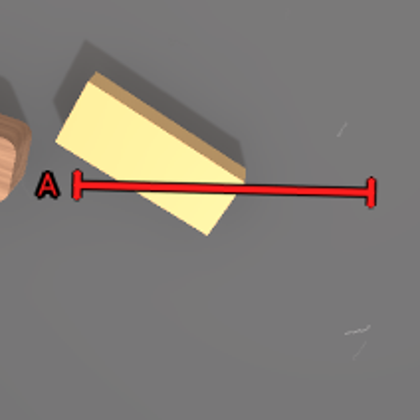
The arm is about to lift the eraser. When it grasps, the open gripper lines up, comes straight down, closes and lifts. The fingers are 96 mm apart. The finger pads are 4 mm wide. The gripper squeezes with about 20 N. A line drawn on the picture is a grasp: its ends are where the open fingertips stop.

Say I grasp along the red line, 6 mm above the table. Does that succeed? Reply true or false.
false
